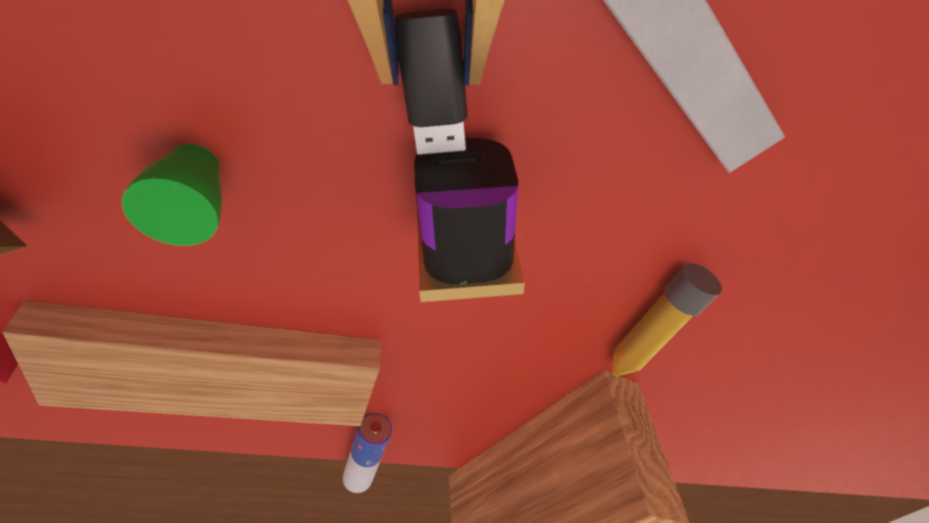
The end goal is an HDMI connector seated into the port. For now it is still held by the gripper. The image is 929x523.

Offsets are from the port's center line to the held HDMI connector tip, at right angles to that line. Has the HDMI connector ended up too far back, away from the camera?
Yes
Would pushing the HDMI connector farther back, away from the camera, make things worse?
Yes
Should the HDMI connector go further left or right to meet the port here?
right
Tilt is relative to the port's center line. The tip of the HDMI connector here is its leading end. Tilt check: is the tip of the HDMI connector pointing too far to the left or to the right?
right
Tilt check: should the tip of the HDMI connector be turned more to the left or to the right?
left
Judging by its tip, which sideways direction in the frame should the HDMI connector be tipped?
Left
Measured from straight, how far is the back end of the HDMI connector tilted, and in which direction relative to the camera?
9°, away from the camera
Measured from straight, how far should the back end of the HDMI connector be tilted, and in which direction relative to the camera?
9°, toward the camera
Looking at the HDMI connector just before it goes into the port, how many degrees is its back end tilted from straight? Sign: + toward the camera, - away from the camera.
-9°
